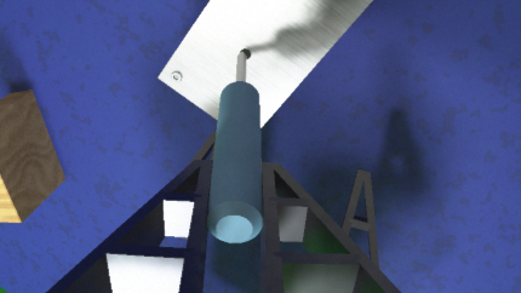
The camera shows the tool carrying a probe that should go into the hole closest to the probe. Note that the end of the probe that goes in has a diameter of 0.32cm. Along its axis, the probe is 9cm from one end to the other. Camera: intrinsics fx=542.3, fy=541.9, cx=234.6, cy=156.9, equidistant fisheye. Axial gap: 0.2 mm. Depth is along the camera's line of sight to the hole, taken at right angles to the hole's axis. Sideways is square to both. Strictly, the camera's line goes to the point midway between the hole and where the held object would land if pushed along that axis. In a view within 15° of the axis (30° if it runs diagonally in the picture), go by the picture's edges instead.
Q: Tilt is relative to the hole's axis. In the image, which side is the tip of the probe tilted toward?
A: Left
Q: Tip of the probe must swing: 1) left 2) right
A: 2
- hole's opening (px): (245, 54)
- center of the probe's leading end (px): (242, 51)
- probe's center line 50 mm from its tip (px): (238, 126)
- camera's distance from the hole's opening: 18.6 cm
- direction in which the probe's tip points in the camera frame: [0.03, -0.56, 0.83]
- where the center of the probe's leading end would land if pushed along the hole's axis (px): (242, 51)
